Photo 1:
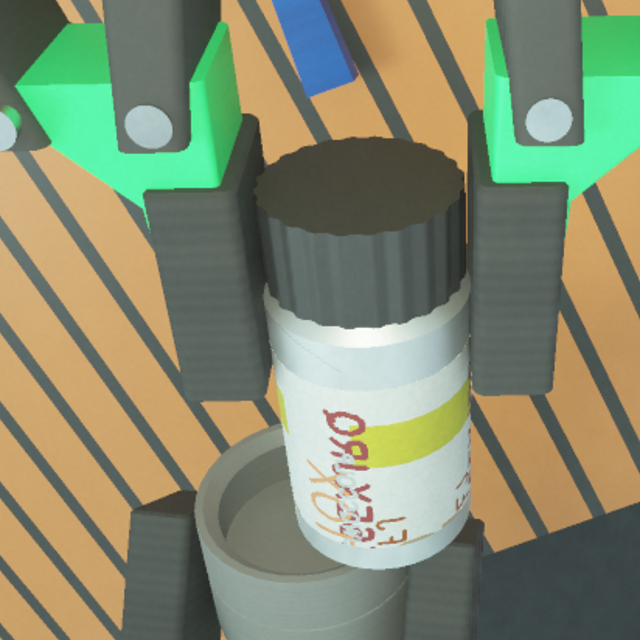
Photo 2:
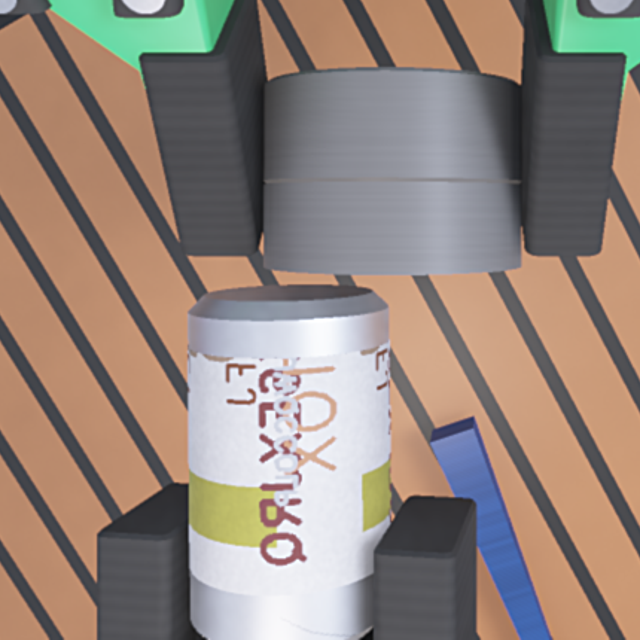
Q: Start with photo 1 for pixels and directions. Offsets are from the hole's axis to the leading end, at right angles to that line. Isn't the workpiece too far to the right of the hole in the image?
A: Yes
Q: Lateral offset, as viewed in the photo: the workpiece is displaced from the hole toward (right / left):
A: Right
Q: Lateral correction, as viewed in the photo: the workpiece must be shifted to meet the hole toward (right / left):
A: Left
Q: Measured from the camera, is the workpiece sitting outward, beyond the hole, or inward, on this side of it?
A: Inward
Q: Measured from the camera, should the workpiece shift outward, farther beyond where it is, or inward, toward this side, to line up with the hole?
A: Outward
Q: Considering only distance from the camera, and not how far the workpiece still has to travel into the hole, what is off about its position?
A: It is too close to the camera
